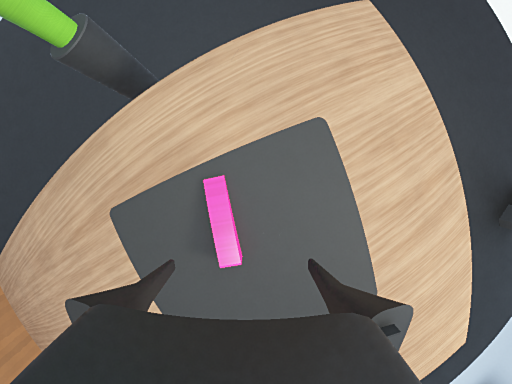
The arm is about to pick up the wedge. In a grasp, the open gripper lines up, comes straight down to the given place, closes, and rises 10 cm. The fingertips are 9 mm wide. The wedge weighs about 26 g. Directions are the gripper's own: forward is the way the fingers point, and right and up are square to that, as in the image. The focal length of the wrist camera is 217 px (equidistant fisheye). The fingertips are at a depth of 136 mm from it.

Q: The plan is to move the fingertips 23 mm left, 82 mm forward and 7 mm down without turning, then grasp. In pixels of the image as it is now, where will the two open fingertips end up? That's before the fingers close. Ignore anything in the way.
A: (181, 238) and (266, 238)

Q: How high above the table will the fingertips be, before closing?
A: 22 mm

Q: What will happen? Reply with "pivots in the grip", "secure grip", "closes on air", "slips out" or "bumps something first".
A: closes on air

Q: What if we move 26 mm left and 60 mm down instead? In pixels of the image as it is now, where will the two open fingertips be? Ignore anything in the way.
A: (157, 325) and (268, 332)

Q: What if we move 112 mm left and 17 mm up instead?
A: (61, 231) and (142, 239)

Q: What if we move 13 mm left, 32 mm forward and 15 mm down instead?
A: (175, 264) and (281, 265)

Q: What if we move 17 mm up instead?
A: (171, 240) and (309, 239)
